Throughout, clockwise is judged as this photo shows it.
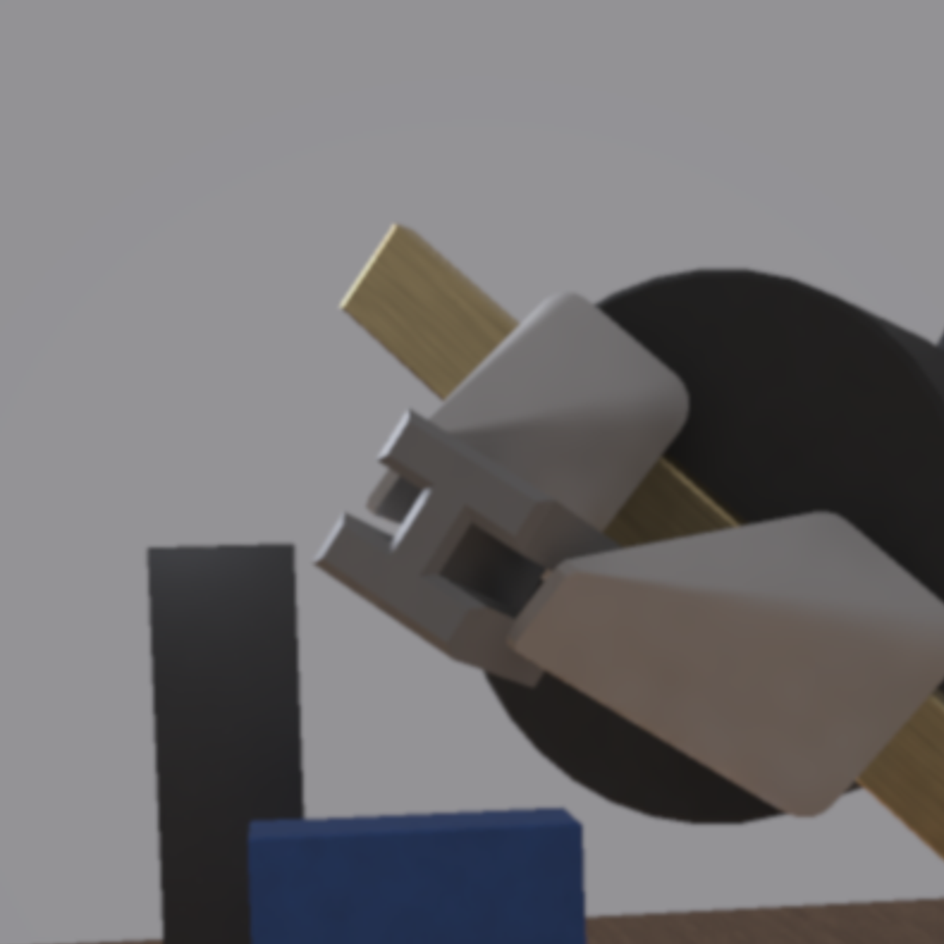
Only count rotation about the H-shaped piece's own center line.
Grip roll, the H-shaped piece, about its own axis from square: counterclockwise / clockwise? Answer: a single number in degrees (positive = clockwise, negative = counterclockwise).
-10
